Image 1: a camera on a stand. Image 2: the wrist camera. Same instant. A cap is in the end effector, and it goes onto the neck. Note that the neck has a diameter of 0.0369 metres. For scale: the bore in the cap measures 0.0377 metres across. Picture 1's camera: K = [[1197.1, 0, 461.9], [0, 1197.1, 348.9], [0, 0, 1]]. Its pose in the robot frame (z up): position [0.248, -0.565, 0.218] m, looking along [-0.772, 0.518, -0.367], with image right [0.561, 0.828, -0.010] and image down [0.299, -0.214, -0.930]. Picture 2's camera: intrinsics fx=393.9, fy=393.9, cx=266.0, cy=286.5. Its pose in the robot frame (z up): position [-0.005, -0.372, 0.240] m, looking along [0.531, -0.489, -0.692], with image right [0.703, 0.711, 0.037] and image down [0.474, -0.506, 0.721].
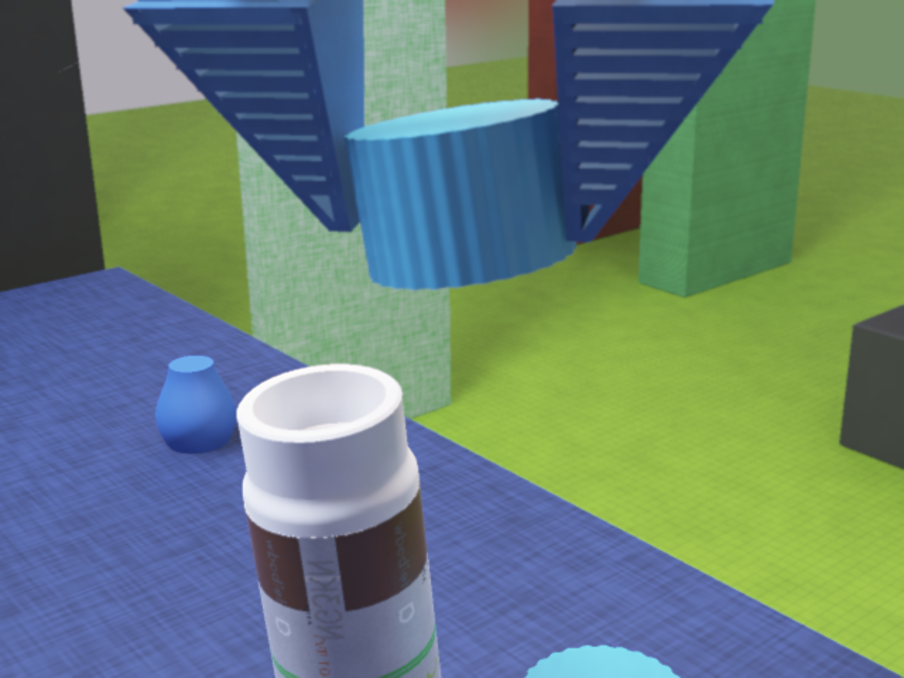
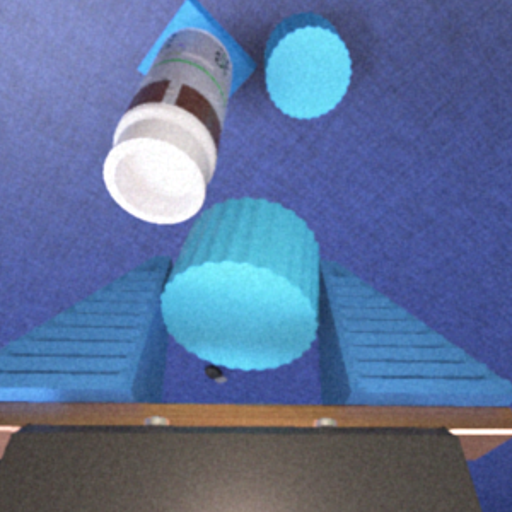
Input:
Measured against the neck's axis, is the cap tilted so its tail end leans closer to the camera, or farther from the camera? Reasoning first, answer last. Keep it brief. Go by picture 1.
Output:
If it were straight, the cap would be seen about 70° from end-on
It's seen about 77° from end-on
Its tail end leans 77 - 70 = 7° farther from the camera, so its leading end points closer to the camera
Answer: Farther
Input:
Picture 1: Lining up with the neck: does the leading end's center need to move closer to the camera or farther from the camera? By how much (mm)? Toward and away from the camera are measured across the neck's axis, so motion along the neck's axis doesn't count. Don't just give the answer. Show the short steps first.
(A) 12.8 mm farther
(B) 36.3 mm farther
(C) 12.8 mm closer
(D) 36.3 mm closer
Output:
Picture 1: leading end at (472, 260), neck at (319, 399)
Picture 2: leading end at (253, 255), neck at (155, 186)
Let g be the gap along the axis, d the offset away from picture 1's camera, and s the offset to the right in picture 1
s ≈ 35.9 mm
In picture 1 it looks 23.5 mm out along the axis: 0.9 g + 0.43 d - 0.03 s = 23.5
In picture 2 it looks 9.0 mm out along the axis: 0.62 g - 0.57 d - 0.53 s = 9.0
Solving: g = 33.4 mm, d = -12.8 mm
Answer: A
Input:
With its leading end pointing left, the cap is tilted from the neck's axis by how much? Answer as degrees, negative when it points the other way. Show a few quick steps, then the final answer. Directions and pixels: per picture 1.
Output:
Leading end at (472, 260)
20 mm back along its center line: (458, 163)
If it were straight, that would be at (465, 165)
The difference has a component of 5.9 px left
At about 5.02 px/mm, that's 5.9 / 5.02 = 1.2 mm
Its tail end leans asin(1.2 / 20) = 3° that way, so its leading end points right
Answer: -3
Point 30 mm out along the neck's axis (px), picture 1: (301, 273)
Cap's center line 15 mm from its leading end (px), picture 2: (245, 287)
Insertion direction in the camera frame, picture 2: [0.02, -0.76, 0.65]
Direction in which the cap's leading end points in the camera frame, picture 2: [0.12, -0.68, 0.73]
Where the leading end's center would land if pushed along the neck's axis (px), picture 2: (257, 192)
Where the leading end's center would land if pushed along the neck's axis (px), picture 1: (484, 405)
